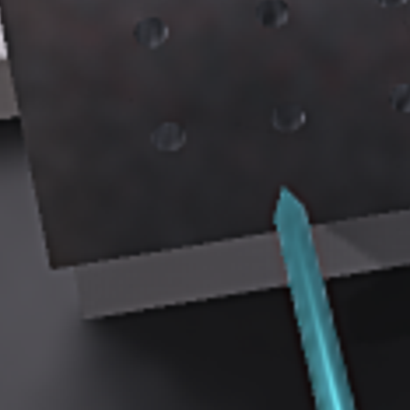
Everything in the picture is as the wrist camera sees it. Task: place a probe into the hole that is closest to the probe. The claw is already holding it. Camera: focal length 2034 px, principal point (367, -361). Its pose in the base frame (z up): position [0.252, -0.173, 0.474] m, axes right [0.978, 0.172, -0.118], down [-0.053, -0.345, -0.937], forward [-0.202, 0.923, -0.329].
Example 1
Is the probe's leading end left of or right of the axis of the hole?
Left
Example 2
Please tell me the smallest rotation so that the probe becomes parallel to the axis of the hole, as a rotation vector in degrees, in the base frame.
[0, 0, -3]
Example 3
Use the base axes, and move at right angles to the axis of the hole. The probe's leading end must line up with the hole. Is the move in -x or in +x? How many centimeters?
+x, 0.1 cm
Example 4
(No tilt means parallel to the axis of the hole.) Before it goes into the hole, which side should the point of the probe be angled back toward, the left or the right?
It should be angled back toward the right.
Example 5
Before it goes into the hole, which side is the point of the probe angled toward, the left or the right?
It's angled toward the left.
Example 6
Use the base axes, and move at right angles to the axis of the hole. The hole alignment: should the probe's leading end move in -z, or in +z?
-z
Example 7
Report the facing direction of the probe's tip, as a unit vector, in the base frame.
[-0.34, 0.94, 0.00]
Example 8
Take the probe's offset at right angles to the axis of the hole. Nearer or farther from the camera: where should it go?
farther
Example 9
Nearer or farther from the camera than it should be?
nearer
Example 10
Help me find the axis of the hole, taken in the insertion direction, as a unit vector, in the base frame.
[-0.28, 0.96, 0.00]
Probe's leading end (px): (284, 189)
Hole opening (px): (288, 117)
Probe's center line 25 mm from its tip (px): (325, 364)
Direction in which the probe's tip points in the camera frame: [-0.17, -0.31, 0.94]
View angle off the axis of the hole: 32°
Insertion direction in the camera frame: [-0.11, -0.32, 0.94]
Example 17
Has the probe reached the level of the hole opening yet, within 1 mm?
No
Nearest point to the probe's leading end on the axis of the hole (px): (299, 197)
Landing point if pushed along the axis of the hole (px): (274, 109)
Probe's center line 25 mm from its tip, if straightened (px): (306, 368)
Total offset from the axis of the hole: 0.2 cm
